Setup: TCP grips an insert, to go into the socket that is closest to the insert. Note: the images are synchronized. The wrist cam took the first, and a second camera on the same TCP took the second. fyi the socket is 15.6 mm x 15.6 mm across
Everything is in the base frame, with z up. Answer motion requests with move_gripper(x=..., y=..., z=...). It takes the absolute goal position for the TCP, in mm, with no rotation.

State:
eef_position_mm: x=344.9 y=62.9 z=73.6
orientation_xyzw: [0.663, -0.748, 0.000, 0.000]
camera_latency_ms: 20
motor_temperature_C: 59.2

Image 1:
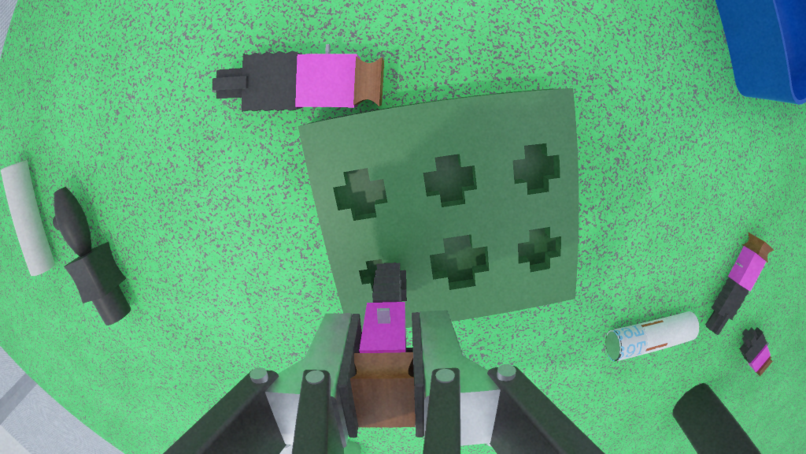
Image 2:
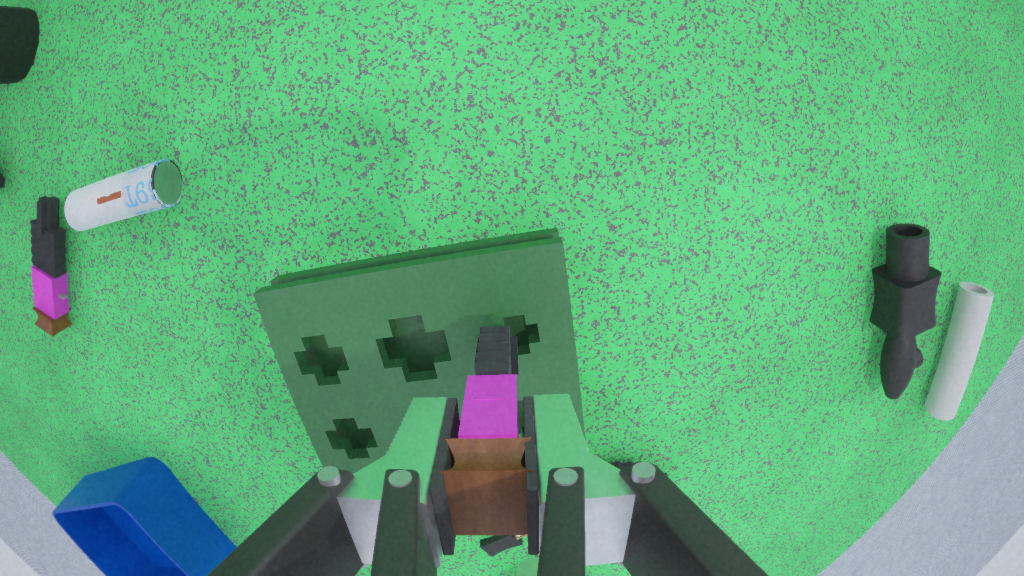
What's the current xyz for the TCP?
x=344.9 y=62.9 z=73.6
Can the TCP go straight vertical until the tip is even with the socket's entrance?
move_gripper(x=344.9, y=62.9, z=70.6)
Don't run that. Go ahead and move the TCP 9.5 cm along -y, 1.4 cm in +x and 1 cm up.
move_gripper(x=358.9, y=-32.1, z=83.6)
